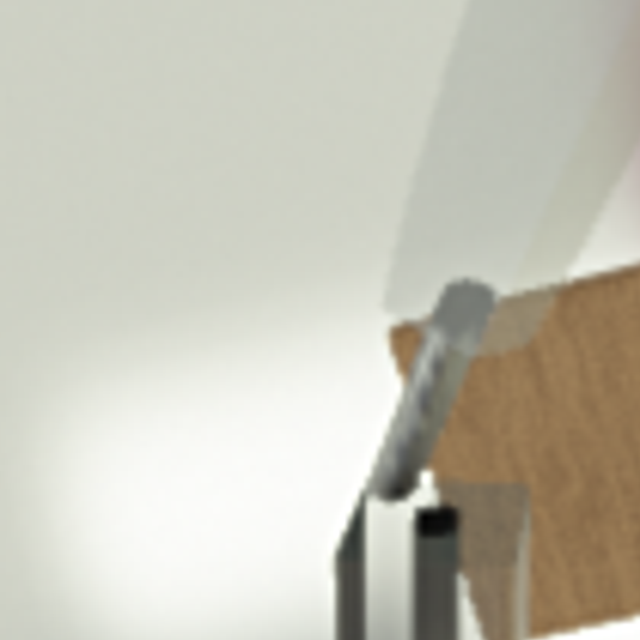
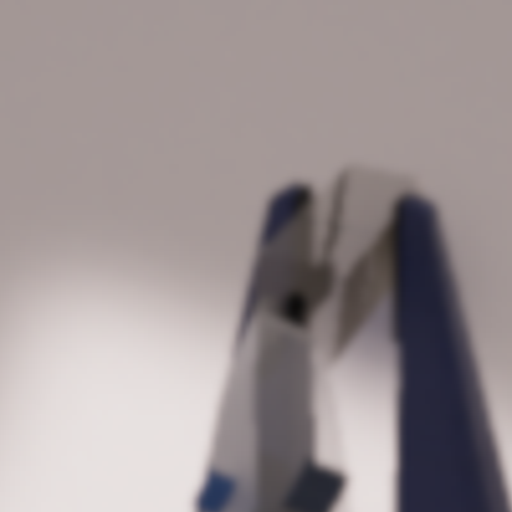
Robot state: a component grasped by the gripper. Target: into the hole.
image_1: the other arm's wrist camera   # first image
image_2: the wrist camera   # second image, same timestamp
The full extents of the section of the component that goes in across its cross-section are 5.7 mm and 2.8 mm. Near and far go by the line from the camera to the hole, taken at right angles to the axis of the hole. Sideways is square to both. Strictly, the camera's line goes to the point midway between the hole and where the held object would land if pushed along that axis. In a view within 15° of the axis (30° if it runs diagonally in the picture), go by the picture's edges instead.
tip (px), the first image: (389, 491)
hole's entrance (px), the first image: (436, 519)
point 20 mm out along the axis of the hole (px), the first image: (437, 258)
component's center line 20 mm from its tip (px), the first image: (490, 245)
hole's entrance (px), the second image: (294, 312)
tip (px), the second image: (266, 312)
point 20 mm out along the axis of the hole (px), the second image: (244, 369)
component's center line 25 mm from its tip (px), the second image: (269, 390)
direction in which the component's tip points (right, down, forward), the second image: [0.00, -0.41, 0.91]
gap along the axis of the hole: 2.2 mm
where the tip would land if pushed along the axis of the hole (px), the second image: (271, 306)
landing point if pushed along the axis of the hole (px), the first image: (389, 518)

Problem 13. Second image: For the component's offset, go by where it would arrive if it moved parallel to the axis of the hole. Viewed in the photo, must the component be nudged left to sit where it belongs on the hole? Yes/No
No

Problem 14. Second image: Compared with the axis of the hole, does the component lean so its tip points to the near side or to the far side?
far side

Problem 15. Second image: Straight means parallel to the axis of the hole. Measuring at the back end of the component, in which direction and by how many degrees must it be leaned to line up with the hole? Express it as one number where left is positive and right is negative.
+16°

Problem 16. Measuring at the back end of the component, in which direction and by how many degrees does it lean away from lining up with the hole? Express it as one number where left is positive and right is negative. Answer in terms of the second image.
-16°

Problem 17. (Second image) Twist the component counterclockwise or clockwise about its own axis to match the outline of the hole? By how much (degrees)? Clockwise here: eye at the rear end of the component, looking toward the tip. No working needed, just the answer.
counterclockwise, 20°

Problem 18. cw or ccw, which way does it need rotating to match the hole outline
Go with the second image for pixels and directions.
ccw

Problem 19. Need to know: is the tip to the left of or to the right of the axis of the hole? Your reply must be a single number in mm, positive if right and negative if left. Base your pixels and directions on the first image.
-3.5
